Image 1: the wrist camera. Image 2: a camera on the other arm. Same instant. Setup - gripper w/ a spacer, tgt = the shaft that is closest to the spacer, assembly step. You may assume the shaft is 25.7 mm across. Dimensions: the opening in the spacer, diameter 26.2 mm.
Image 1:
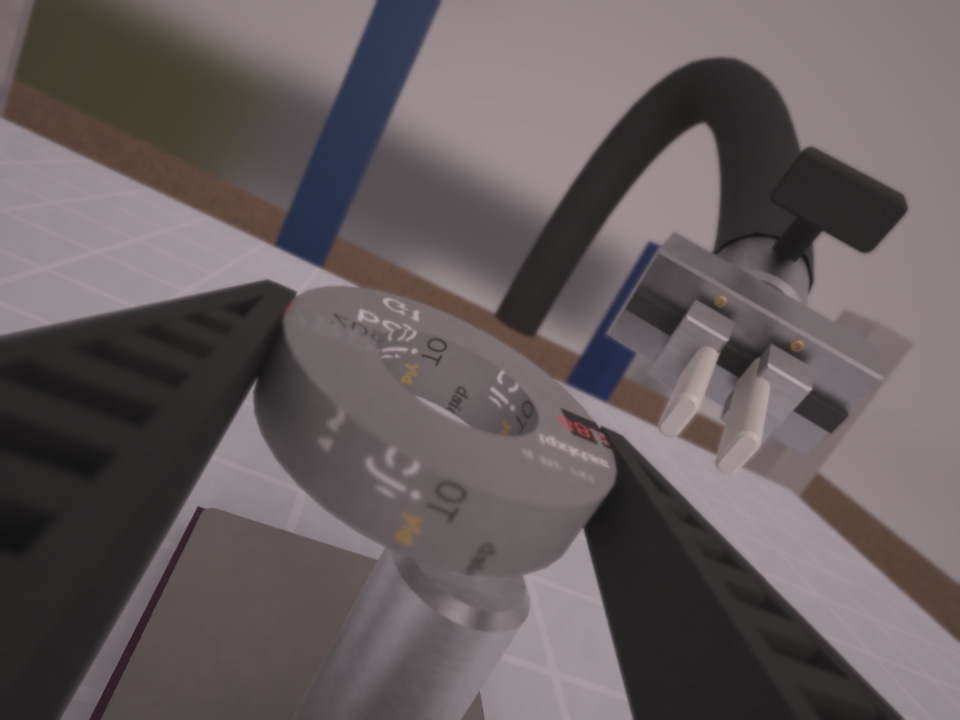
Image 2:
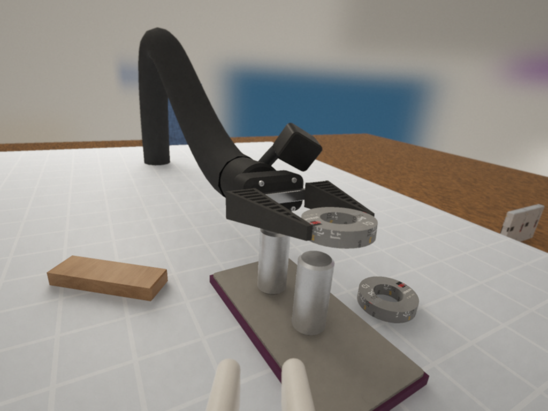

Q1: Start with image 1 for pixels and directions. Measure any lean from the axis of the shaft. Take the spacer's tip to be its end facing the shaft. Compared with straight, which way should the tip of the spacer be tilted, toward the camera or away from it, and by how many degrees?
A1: Toward the camera, 5°
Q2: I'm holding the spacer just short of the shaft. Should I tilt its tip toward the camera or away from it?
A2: Toward the camera.
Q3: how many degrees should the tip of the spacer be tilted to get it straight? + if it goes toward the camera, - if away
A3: +5°
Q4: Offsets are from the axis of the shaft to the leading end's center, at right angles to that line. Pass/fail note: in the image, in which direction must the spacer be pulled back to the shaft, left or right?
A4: Right
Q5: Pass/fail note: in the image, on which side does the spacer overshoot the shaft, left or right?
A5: Left
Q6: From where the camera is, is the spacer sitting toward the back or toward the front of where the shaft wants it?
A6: front
